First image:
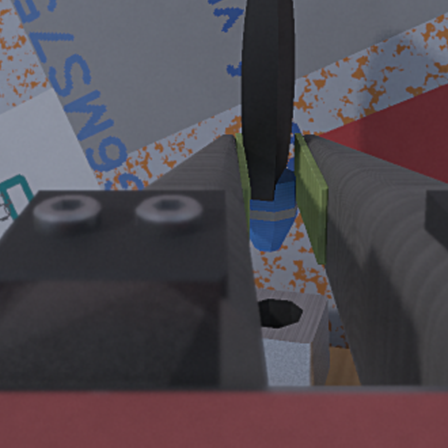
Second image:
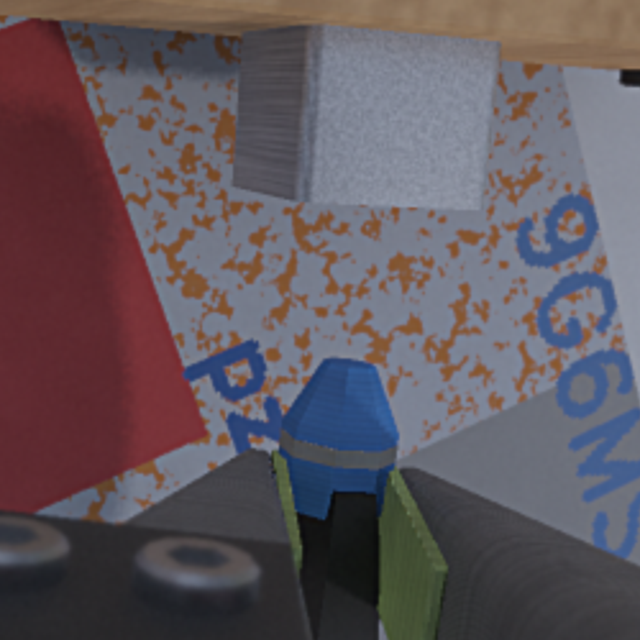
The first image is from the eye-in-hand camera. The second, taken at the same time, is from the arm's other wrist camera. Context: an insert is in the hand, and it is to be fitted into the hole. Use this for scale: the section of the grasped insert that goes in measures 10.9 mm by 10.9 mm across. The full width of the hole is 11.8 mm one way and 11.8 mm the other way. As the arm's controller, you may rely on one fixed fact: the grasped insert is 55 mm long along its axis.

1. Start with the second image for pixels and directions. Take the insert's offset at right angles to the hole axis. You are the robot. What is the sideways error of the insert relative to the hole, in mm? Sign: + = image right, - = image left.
+1 mm
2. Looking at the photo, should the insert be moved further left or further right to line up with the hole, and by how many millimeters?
Further left, 1 mm
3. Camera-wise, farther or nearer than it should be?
Nearer
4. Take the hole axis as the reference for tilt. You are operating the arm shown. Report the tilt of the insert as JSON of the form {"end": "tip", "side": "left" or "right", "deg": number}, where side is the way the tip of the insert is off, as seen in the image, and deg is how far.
{"end": "tip", "side": "right", "deg": 3}
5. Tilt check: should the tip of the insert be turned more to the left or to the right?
left
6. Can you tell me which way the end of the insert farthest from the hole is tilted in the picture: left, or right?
Left
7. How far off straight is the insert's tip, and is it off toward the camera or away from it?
2°, away from the camera
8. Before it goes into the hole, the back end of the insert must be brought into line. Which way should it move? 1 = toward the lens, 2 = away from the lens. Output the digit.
2
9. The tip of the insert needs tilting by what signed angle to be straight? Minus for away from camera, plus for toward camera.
+2°
